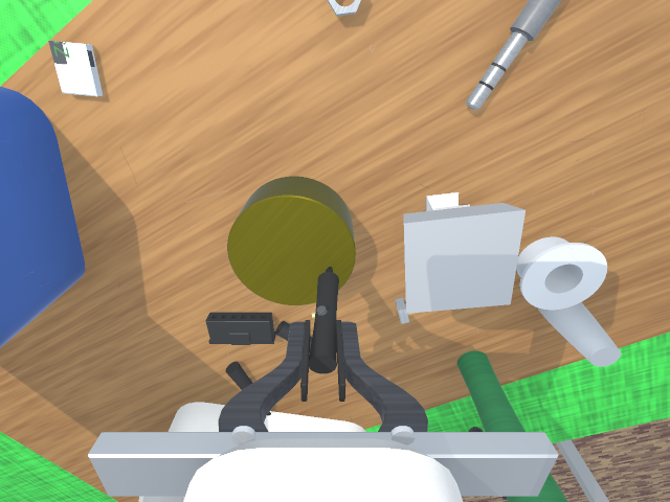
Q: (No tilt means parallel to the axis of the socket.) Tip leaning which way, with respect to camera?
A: Toward the camera.
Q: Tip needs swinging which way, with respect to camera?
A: Away from the camera.
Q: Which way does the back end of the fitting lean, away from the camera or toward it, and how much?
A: Away from the camera, 3 degrees.
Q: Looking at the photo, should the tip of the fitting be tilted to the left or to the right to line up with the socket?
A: To the left.
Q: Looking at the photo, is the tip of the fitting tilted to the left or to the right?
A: To the right.
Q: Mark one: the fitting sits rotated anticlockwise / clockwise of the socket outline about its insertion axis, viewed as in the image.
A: clockwise
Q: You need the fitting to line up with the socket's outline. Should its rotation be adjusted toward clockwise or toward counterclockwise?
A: It should be adjusted toward counterclockwise.
